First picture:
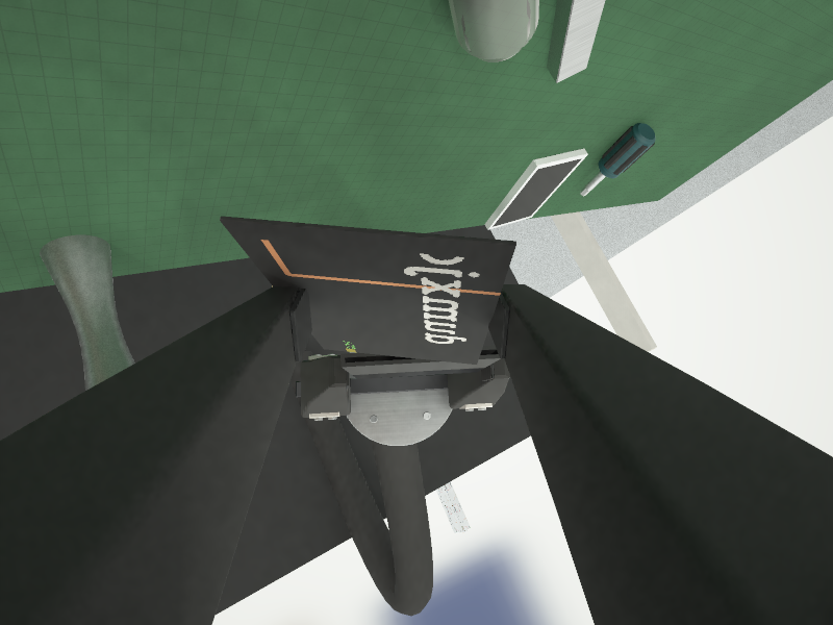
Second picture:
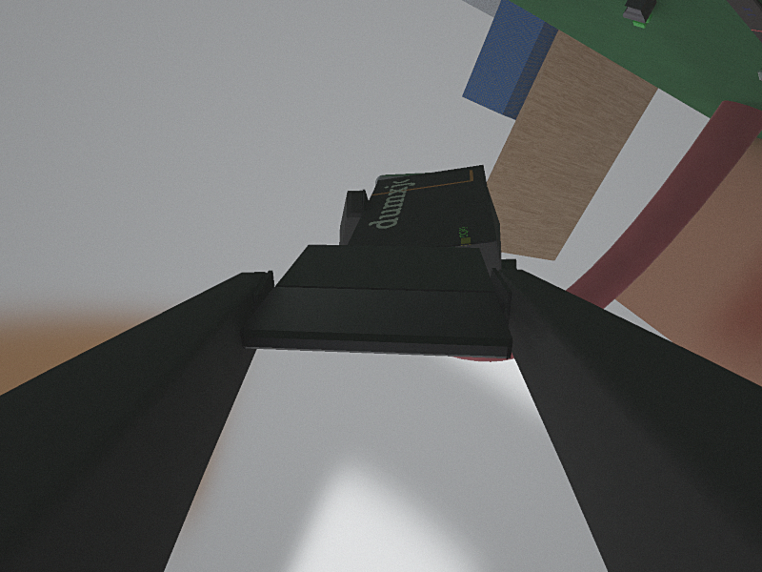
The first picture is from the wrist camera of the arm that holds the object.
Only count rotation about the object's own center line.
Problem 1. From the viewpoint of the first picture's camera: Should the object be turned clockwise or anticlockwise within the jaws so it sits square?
Anticlockwise

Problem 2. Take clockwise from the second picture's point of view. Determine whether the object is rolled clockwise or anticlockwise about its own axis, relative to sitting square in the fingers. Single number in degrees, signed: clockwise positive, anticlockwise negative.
-8

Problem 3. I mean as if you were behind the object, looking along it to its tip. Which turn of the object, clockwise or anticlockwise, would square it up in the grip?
Anticlockwise

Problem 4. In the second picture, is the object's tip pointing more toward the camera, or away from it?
Toward

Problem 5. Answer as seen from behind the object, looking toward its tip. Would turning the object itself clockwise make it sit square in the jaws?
No
